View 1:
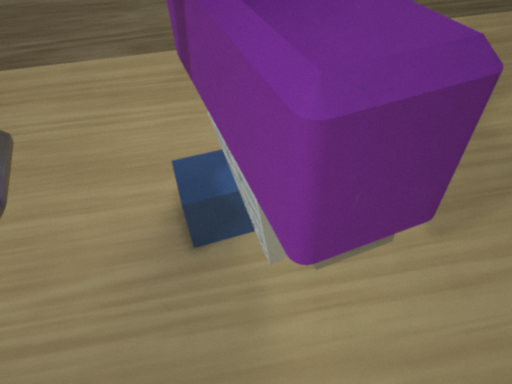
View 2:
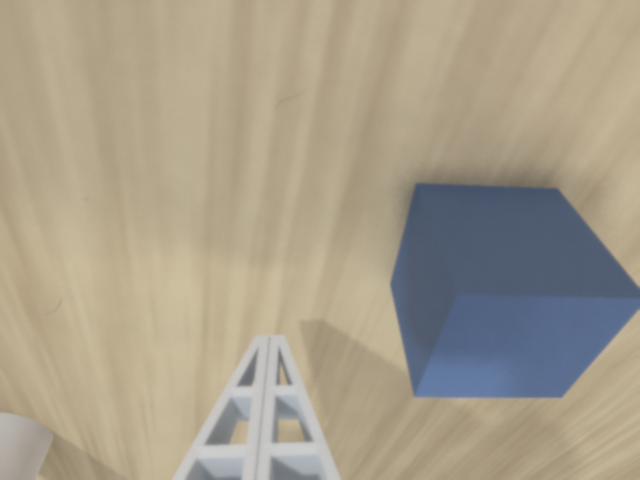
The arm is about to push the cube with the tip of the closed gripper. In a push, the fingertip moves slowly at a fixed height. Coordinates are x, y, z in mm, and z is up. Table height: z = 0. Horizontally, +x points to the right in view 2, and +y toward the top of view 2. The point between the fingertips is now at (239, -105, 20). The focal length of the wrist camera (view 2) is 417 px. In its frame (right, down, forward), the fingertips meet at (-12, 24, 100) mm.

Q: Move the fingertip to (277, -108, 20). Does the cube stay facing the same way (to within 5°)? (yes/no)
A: no
